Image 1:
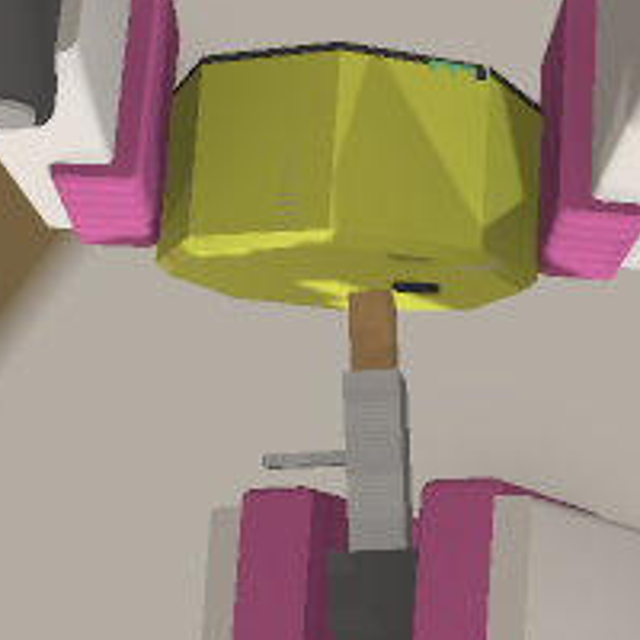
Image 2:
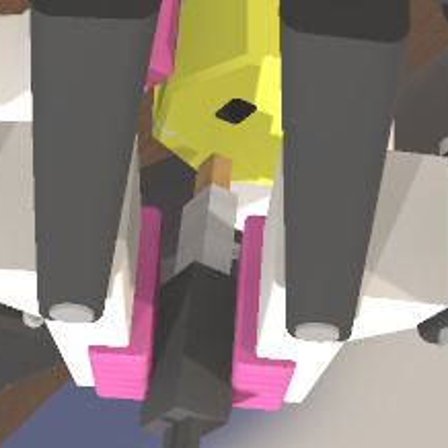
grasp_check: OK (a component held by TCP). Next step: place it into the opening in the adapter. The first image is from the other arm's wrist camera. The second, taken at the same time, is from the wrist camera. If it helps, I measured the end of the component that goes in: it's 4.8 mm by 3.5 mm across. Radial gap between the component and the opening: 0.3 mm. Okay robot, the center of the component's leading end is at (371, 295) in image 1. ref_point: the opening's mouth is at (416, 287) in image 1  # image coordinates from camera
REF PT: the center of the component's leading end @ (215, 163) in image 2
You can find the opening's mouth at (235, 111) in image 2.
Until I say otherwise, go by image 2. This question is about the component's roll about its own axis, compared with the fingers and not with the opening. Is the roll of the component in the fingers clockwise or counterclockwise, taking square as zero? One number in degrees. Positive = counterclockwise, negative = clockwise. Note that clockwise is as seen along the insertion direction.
-29
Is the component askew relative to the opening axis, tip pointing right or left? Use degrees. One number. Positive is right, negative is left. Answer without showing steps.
5
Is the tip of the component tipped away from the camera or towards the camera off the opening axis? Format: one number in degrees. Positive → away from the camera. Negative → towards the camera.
3
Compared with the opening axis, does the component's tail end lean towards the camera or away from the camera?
Towards
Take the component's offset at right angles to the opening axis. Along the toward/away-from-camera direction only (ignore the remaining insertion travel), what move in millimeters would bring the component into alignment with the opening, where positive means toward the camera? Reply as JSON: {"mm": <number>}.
{"mm": 9.4}
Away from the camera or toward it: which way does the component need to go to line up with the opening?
toward
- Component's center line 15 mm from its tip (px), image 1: (379, 483)
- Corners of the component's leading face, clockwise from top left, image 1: (346, 291), (390, 288), (396, 299), (353, 301)
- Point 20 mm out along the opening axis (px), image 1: (402, 523)
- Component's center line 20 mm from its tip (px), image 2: (200, 282)
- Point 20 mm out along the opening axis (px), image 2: (235, 237)
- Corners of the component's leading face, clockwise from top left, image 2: (196, 166), (213, 151), (234, 160), (216, 175)
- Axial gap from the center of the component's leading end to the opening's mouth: 2.5 mm
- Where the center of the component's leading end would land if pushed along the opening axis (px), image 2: (215, 149)
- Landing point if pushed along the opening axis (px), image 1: (373, 265)
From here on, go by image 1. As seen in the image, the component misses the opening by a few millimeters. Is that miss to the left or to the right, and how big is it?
To the left, 3.6 mm
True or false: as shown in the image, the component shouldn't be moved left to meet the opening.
True
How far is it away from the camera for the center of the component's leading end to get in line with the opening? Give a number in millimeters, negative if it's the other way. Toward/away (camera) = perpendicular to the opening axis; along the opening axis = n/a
9.1
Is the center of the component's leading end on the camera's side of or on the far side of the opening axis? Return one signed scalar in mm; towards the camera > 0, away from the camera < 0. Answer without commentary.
9.1
